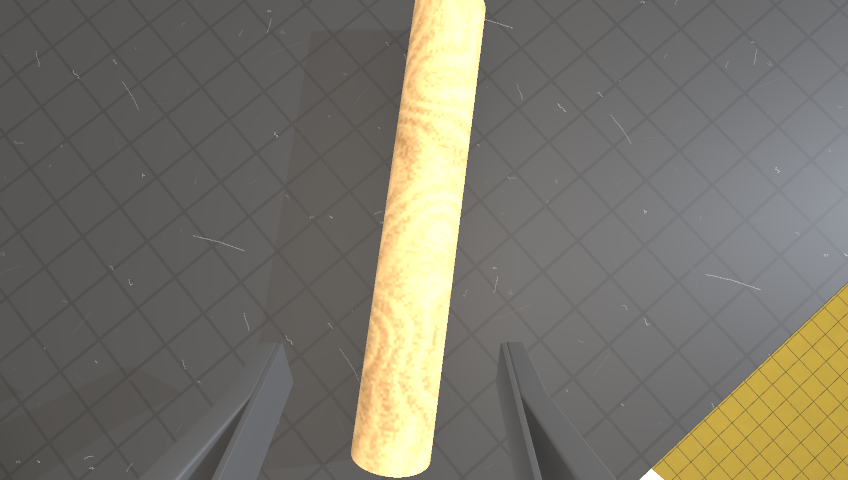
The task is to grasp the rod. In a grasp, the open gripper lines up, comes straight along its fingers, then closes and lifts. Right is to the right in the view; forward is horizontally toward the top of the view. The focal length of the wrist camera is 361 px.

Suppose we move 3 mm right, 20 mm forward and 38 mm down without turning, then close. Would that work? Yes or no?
No

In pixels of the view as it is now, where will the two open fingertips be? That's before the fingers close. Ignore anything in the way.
(335, 288) and (486, 287)

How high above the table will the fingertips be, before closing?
34 mm

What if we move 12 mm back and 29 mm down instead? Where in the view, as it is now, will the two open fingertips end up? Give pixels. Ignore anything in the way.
(318, 376) and (482, 375)

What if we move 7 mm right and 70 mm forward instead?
(318, 126) and (515, 125)
